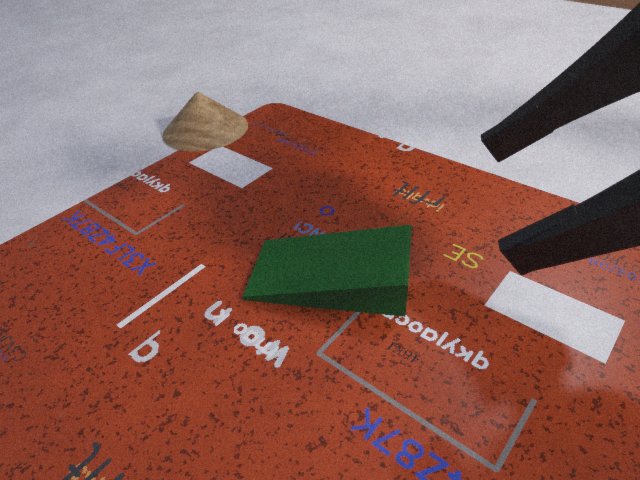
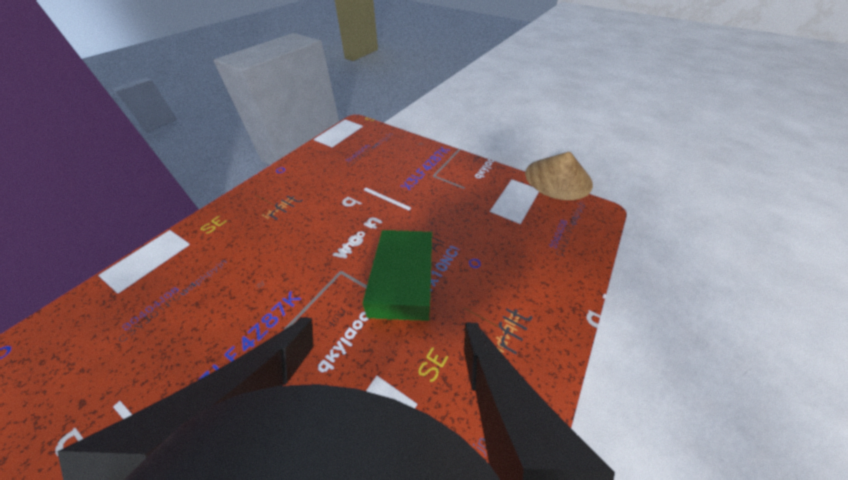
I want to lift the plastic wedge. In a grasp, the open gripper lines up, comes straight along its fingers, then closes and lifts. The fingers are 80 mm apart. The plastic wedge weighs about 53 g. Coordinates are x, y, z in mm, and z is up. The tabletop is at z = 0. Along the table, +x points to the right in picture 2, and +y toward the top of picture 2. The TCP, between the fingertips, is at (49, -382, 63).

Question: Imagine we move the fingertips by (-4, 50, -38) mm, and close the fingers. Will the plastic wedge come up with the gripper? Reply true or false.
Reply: true

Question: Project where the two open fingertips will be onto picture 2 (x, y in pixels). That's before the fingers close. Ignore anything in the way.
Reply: (337, 288) and (446, 291)

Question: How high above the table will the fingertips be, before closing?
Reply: 24 mm
